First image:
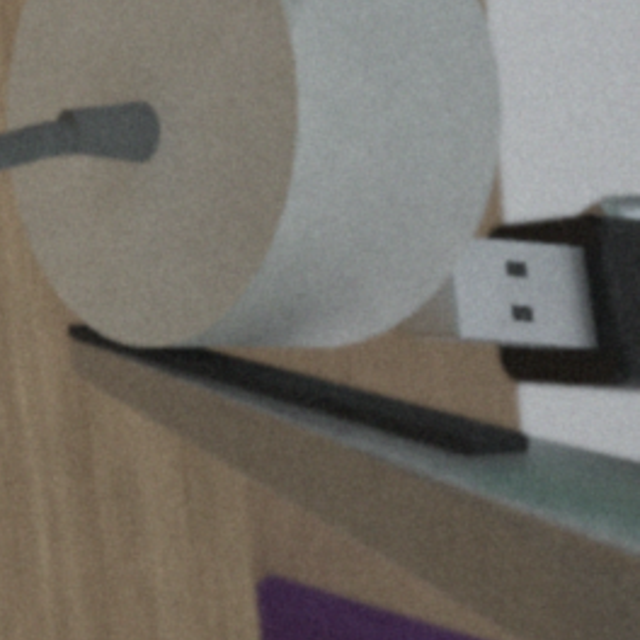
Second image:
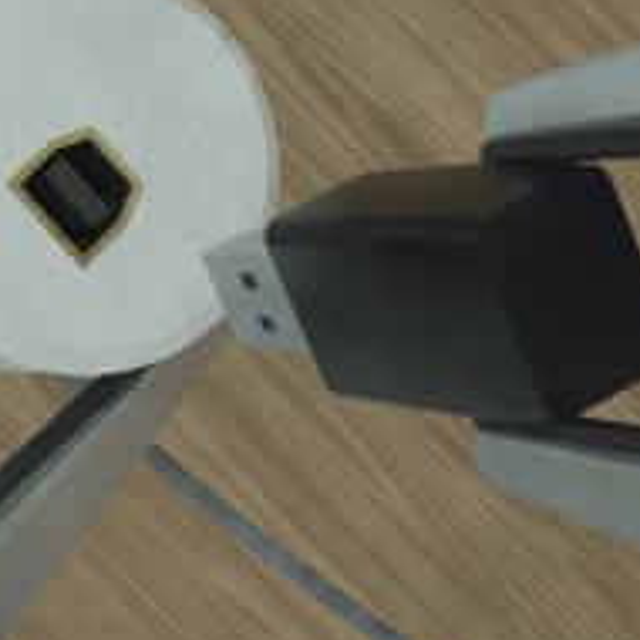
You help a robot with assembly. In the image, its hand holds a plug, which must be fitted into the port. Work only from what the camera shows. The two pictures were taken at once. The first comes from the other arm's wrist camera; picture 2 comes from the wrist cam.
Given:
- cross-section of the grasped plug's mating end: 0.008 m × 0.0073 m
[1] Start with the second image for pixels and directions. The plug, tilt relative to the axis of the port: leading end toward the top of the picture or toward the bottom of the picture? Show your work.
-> Leading end at (256,280)
30 mm back along its center line: (539,291)
If it were straight, that would be at (517,258)
The difference has a component of 35.8 px toward the bottom of the picture
At about 17.02 px/mm, that's 35.8 / 17.02 = 2.1 mm
Its tail end leans asin(2.1 / 30) = 4° that way, so its leading end points toward the top of the picture
So: up
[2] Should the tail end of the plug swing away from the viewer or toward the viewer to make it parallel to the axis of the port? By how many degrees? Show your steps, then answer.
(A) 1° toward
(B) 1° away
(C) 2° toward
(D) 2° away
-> Leading end at (256,280)
30 mm back along its center line: (539,291)
If it were straight, that would be at (517,258)
The difference has a component of 17.2 px away from the viewer
At about 15.29 px/mm, that's 17.2 / 15.29 = 1.1 mm
Its tail end leans asin(1.1 / 30) = 2° that way, so its leading end points toward the viewer
So: C
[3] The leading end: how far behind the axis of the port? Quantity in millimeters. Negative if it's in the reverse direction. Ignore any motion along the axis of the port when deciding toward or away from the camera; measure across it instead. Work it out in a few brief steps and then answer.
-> The second image: leading end at (256,280), port at (81,191)
The first image: leading end at (411,288), port at (333,134)
Let g be the gap along the axis, d the offset away from the second image's camera, and s the offset downward in the second image
s ≈ 9.6 mm
In the second image it looks 11.2 mm out along the axis: 0.39 g + 0.91 d - 0.09 s = 11.2
In the first image it looks 5.3 mm out along the axis: 0.76 g - 0.57 d + 0.31 s = 5.3
Solving: g = 9.8 mm, d = 9.0 mm
So: 9.0
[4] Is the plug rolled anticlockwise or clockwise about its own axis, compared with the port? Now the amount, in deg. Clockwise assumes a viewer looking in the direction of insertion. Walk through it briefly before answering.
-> Across its leading end, its midline runs from (236,234) to (275,325)
Matched to the port, that would run from (225,243) to (286,316)
So it's rolled about 18° clockwise
So: 18° clockwise
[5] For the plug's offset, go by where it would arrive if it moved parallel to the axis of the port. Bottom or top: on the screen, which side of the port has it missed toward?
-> bottom
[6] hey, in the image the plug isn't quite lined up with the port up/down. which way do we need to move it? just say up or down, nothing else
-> up
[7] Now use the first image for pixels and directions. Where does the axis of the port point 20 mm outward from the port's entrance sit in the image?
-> (569,137)
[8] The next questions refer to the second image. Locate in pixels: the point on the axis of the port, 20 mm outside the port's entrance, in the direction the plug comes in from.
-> (190,162)
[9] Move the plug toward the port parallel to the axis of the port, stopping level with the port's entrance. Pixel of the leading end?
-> (198,284)
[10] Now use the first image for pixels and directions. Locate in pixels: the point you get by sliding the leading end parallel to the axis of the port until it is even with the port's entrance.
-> (300,287)
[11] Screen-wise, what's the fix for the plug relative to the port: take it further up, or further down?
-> Take it further up on the screen.
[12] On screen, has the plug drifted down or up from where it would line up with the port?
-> Down
